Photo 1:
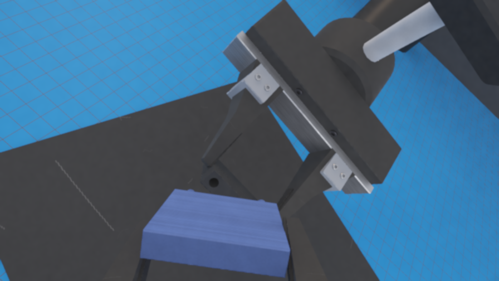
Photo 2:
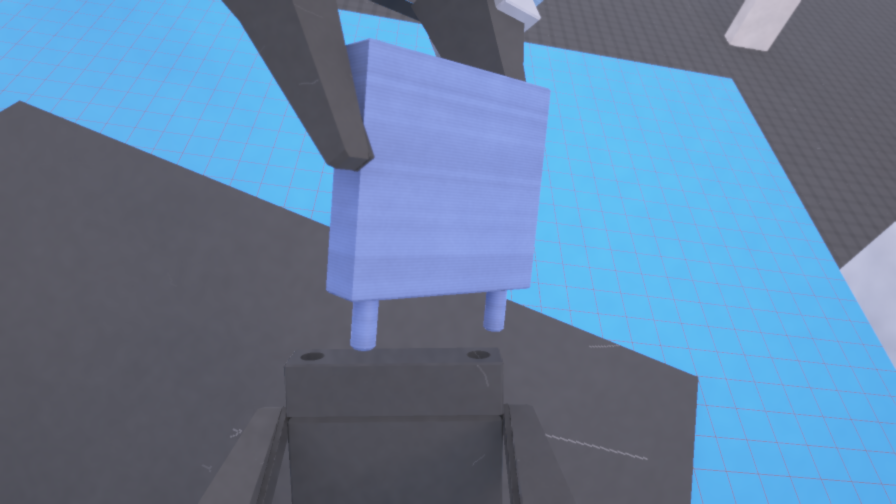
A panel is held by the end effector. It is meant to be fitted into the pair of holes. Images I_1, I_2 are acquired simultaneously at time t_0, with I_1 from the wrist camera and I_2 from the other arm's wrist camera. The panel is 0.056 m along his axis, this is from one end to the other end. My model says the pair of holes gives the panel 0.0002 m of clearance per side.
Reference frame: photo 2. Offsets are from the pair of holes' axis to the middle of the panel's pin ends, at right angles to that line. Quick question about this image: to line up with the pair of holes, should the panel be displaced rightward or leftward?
It should be displaced leftward.

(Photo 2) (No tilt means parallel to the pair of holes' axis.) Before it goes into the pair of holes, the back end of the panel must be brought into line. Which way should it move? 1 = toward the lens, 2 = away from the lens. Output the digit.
1

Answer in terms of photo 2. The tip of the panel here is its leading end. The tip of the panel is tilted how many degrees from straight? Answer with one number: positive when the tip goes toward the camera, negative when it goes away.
+3°

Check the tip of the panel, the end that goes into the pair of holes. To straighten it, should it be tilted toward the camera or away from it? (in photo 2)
Away from it

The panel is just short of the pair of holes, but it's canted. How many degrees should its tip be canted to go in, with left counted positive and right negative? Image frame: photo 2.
-6°
